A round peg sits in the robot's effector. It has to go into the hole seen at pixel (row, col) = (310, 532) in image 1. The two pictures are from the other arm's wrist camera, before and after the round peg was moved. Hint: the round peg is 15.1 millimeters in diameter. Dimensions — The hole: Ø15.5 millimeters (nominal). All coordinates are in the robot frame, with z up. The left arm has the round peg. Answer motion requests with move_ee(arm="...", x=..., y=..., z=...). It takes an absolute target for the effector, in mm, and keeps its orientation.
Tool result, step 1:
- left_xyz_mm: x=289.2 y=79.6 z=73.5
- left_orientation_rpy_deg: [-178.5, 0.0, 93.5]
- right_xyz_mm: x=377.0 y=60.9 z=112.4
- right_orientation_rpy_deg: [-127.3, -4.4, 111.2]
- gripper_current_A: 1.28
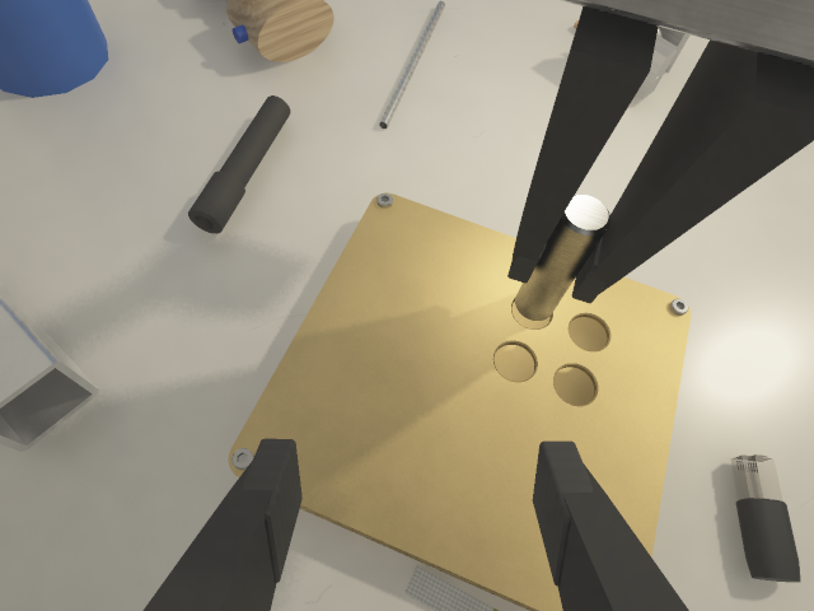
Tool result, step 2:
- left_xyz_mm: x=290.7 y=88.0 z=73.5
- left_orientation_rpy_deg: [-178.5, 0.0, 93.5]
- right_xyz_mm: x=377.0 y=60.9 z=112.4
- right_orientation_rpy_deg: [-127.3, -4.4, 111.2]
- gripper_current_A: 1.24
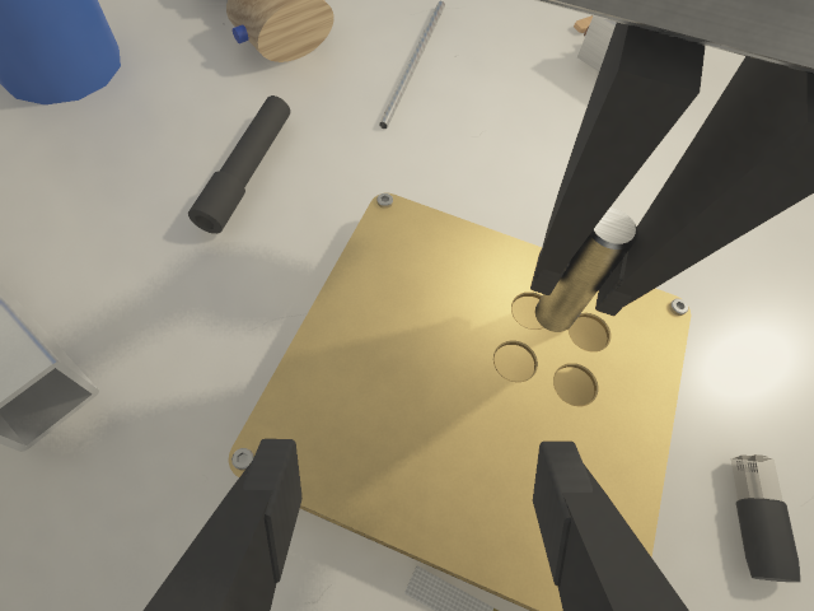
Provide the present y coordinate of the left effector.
88.0
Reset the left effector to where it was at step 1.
move_ee(arm="left", x=289.2, y=79.6, z=73.5)
